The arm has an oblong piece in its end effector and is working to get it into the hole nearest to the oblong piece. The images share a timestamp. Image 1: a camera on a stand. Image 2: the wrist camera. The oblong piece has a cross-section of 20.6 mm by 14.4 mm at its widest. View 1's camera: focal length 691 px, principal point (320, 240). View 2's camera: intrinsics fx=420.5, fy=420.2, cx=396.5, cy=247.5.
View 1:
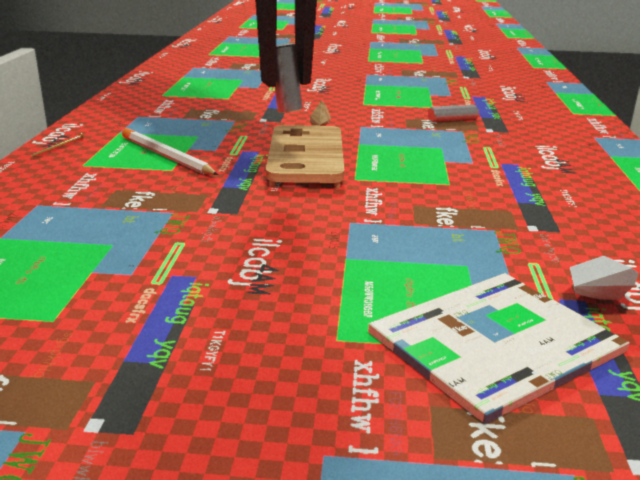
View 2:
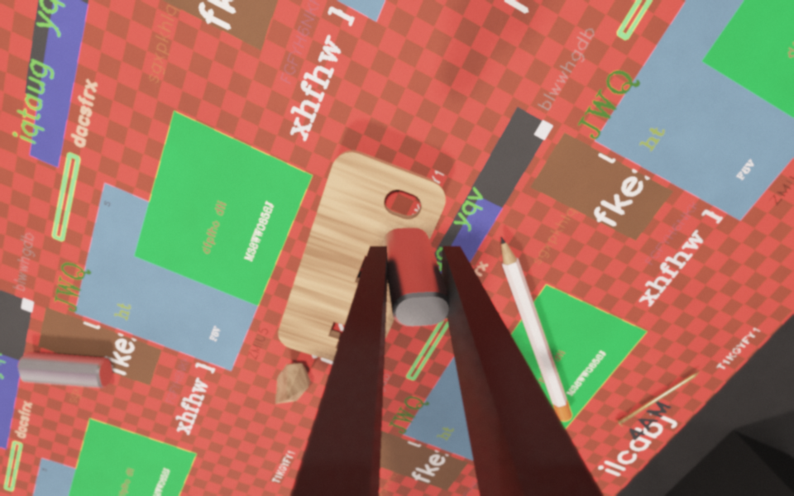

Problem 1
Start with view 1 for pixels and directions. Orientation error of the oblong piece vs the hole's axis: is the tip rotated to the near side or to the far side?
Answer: near side

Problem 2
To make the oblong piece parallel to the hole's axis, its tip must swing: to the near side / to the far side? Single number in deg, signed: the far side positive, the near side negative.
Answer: +5

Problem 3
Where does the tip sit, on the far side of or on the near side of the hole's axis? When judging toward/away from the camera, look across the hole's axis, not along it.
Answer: far side

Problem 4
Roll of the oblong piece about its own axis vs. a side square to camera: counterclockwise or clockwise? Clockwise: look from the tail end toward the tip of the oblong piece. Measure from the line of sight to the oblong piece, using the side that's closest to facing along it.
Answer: counterclockwise

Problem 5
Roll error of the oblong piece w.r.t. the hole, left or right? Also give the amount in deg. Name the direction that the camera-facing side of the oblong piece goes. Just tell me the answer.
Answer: 21° right
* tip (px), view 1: (290, 110)
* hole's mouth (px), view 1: (292, 165)
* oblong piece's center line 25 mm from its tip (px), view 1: (286, 78)
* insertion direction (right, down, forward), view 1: [-0.02, 0.89, 0.45]
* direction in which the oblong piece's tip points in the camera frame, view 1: [0.11, 0.92, 0.37]
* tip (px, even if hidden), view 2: (405, 241)
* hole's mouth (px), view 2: (402, 204)
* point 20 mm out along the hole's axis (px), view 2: (403, 216)
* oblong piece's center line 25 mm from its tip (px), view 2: (412, 271)
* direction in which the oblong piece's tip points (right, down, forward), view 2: [-0.09, -0.49, 0.87]
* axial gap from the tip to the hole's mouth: 45.2 mm
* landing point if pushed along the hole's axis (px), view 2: (404, 210)
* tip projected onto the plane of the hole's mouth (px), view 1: (290, 164)
